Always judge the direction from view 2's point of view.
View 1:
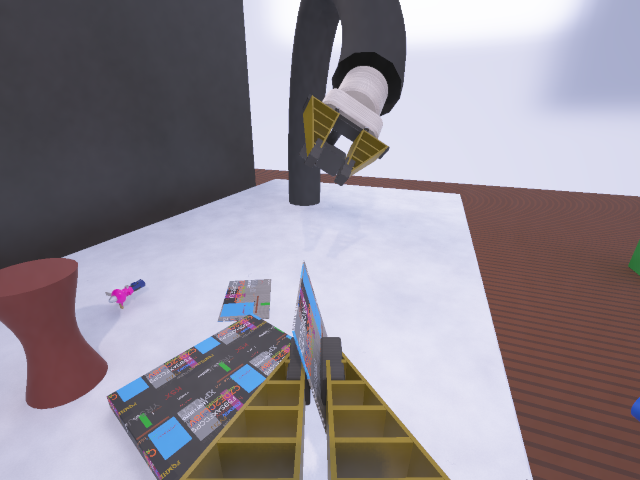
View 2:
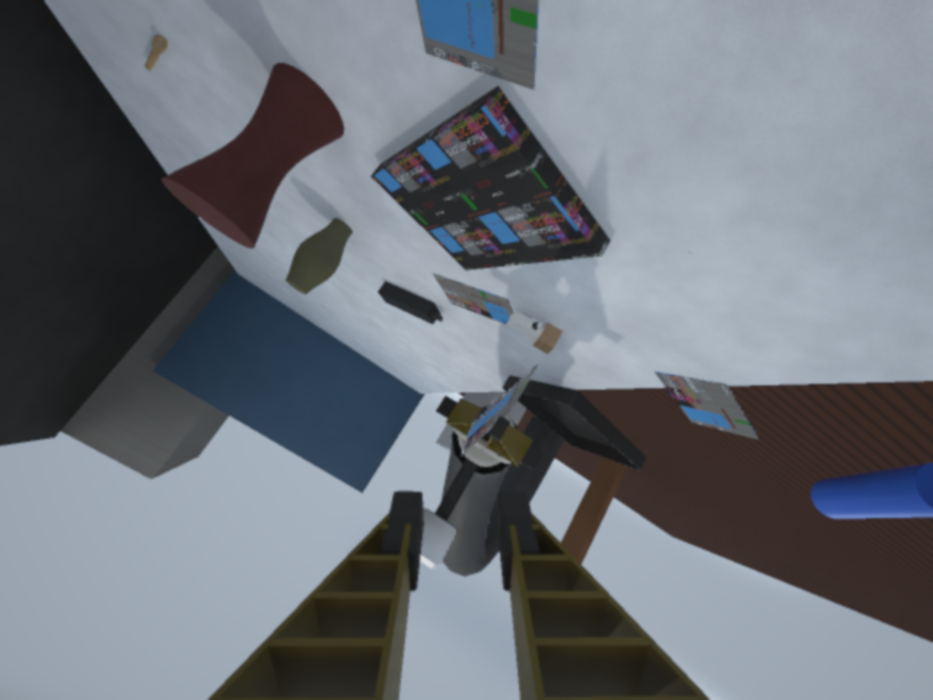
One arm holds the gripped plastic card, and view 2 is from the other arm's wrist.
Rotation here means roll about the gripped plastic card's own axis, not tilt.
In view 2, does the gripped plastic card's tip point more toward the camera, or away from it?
toward
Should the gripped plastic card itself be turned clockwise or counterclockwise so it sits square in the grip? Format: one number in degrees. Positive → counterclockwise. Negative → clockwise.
16
